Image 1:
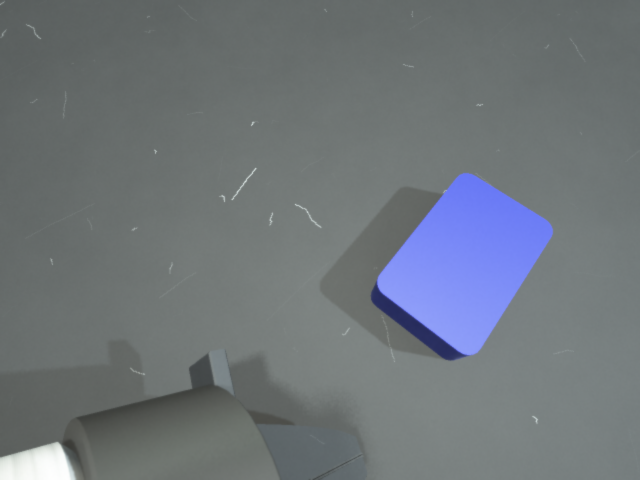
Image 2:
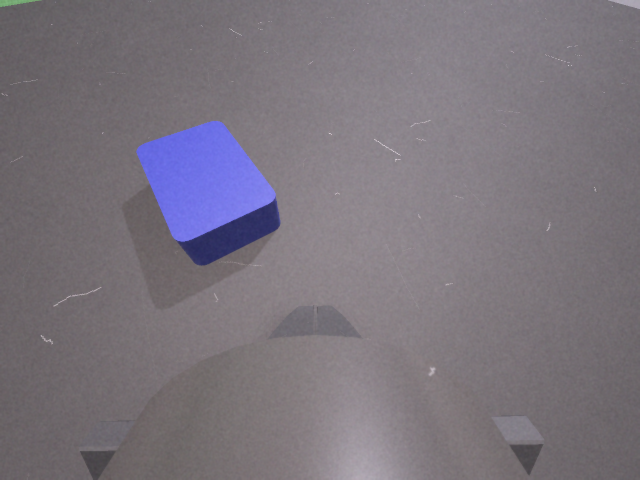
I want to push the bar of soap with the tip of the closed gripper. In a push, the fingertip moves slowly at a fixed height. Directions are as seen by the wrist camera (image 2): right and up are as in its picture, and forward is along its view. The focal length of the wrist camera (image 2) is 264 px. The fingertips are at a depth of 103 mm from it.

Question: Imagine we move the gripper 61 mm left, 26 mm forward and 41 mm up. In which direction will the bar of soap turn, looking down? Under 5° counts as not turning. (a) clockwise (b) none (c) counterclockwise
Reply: a

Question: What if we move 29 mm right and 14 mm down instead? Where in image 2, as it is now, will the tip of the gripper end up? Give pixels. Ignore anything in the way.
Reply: (390, 360)

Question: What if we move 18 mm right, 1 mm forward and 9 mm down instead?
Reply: (362, 347)

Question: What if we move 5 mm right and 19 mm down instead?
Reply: (327, 373)

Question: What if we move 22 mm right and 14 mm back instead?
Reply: (379, 337)

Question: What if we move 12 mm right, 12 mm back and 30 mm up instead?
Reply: (348, 248)
